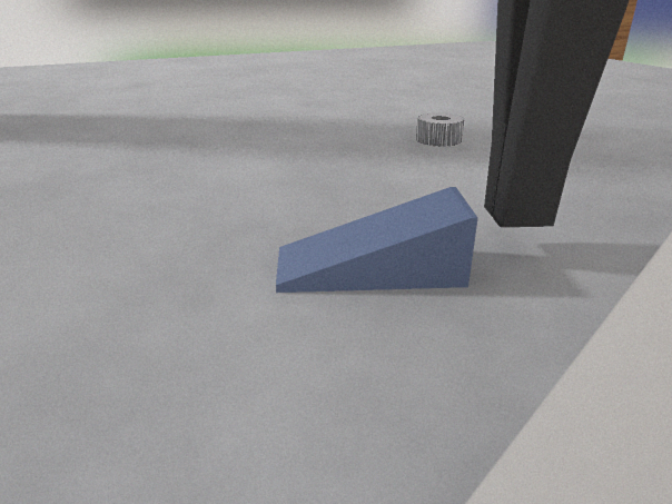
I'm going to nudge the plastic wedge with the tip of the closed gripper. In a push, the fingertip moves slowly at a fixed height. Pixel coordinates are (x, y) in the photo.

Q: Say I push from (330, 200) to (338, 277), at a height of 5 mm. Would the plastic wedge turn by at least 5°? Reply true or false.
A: true
